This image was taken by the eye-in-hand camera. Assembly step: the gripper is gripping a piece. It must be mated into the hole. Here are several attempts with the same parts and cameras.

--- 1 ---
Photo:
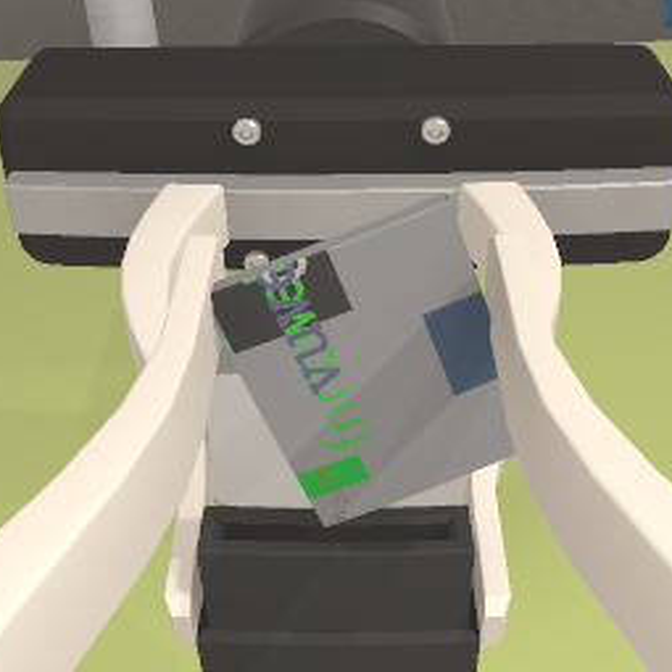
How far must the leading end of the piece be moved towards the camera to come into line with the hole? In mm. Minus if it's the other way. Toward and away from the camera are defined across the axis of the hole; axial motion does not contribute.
2
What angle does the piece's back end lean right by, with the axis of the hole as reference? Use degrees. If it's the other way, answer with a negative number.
-19
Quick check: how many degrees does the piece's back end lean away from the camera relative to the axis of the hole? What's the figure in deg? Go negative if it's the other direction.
-2
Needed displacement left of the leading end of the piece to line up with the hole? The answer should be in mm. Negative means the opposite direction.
10
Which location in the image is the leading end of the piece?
[429, 483]
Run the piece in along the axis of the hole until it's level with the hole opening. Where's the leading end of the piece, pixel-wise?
[427, 514]
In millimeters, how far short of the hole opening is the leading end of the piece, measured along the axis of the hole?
5 mm

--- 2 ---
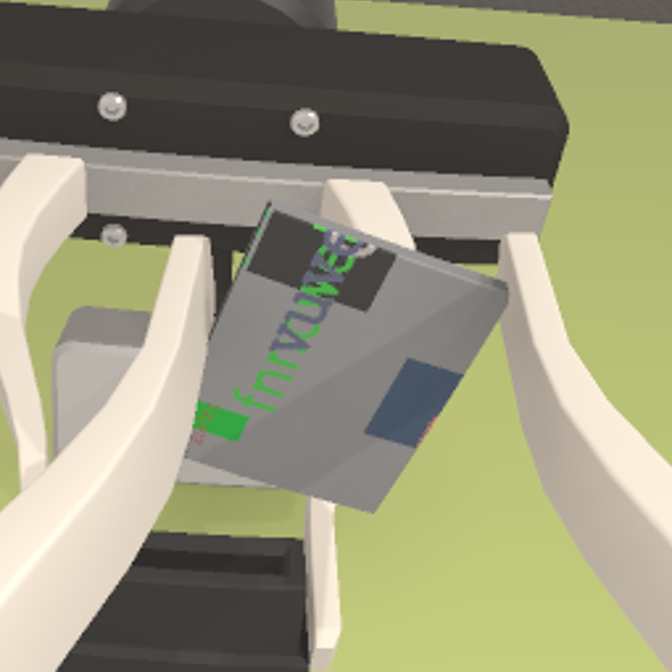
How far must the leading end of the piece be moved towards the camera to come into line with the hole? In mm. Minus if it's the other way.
5
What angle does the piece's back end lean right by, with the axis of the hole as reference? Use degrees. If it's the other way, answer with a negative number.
16
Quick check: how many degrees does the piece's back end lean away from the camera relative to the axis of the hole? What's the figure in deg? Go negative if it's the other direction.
1
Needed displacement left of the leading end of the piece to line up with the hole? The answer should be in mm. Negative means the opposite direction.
10
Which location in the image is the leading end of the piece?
[269, 479]
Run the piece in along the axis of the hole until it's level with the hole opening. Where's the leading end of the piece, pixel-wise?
[264, 525]
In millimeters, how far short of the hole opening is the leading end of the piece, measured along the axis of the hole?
8 mm

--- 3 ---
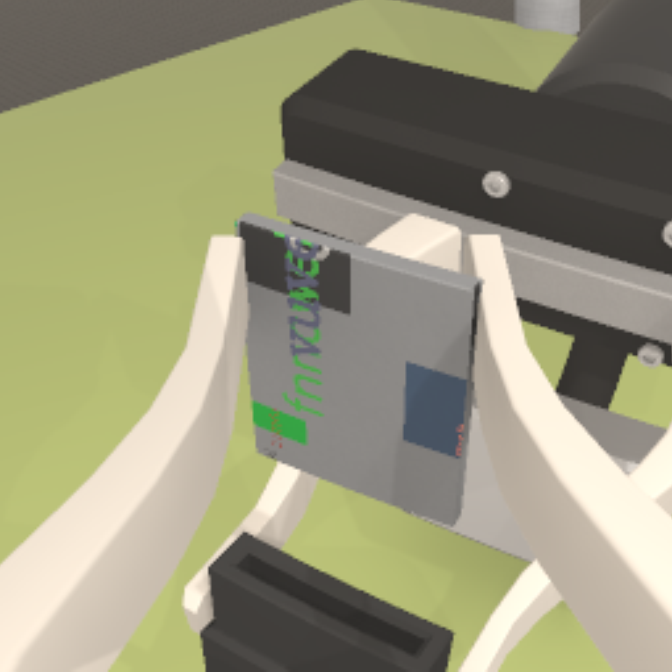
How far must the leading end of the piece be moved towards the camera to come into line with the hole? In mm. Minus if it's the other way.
5
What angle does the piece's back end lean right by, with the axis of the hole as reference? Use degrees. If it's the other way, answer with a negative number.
-2
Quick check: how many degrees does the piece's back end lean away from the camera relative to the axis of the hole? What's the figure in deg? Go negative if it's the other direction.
-2
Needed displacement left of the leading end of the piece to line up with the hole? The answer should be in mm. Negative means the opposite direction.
3
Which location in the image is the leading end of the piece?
[355, 485]
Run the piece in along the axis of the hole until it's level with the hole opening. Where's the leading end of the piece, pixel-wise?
[351, 571]
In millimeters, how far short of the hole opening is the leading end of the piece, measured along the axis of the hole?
16 mm

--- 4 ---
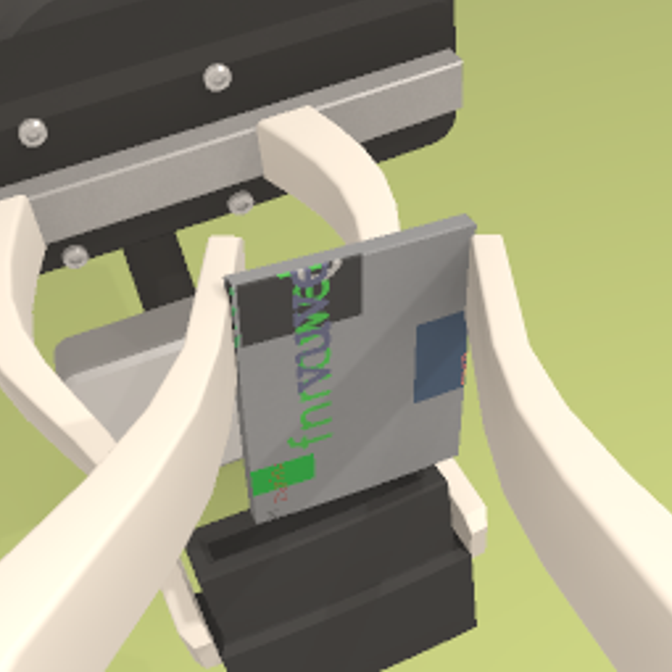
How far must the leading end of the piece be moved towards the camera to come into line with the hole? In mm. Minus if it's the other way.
1
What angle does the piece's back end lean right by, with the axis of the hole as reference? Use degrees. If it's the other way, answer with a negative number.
7
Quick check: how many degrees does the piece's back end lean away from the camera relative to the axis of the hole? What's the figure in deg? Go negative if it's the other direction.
2
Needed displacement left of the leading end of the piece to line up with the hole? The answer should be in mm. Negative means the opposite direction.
5
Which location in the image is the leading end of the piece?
[357, 485]
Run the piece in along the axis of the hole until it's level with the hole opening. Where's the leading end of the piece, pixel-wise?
[359, 493]
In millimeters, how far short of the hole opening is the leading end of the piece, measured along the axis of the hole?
2 mm

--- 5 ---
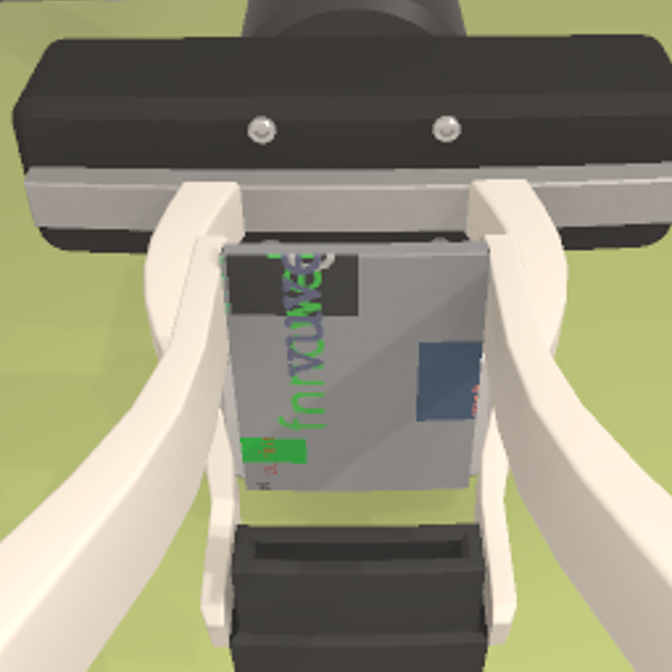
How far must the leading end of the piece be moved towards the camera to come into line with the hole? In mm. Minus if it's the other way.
0
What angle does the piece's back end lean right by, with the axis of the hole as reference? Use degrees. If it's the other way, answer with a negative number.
0
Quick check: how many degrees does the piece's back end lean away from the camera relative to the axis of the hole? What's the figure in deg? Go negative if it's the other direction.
0
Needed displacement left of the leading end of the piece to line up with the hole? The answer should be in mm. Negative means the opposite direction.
0
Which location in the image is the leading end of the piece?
[357, 485]
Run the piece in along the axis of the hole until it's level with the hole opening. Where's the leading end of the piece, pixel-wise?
[357, 548]
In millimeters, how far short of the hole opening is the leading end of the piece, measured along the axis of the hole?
12 mm

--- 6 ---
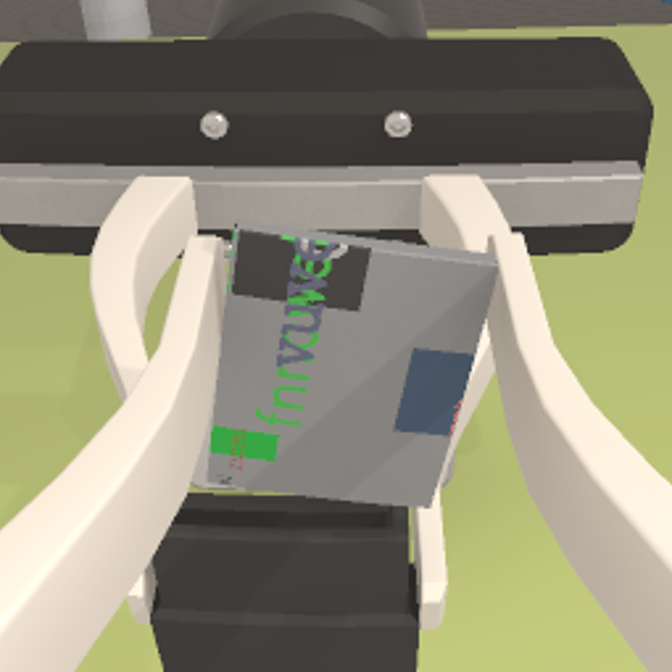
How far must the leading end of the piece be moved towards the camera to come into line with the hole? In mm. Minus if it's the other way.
-3
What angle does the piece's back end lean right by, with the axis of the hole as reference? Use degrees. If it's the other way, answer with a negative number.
9
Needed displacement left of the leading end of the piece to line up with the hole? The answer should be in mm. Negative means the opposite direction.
5
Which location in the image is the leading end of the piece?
[319, 492]
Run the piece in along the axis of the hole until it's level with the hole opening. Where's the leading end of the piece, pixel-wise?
[320, 530]
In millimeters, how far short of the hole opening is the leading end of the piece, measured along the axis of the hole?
6 mm

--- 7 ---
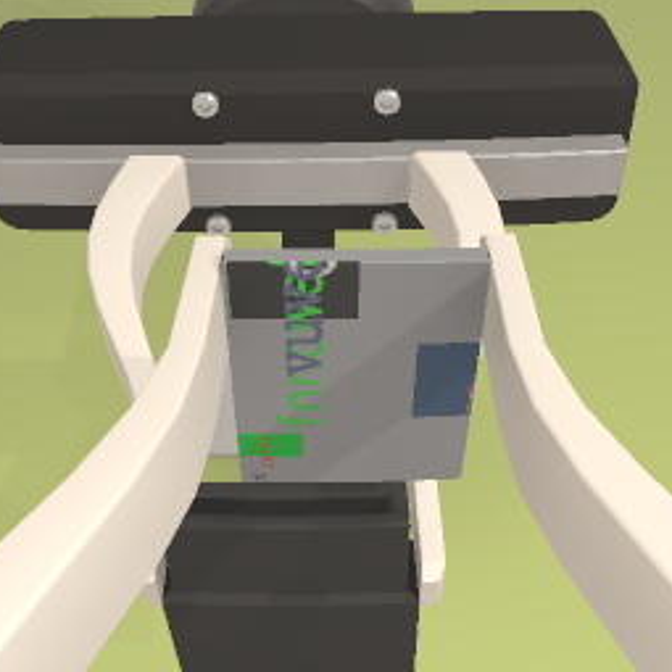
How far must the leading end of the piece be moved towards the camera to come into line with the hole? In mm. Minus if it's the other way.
-3
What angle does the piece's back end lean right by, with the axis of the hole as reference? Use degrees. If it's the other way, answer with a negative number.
1
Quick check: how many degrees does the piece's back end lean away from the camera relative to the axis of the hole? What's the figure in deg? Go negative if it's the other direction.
-4
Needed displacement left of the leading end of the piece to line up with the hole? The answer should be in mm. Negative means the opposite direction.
8
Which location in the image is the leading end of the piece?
[351, 475]
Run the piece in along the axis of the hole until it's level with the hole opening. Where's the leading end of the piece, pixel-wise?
[352, 519]
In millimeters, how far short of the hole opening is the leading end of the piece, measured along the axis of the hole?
8 mm

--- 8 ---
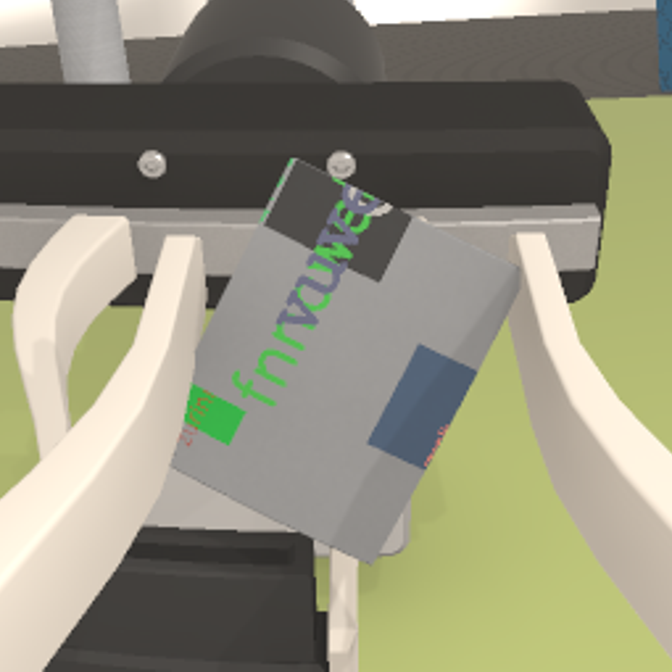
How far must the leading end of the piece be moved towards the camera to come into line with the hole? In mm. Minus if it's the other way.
-5
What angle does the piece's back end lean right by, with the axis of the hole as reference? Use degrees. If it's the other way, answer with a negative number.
30
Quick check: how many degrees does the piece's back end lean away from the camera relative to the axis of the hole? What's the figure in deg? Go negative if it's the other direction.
14
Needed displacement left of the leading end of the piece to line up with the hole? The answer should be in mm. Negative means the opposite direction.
9
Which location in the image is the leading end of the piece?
[258, 508]
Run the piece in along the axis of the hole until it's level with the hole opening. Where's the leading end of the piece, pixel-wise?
[263, 571]
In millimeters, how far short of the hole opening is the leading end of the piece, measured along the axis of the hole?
9 mm
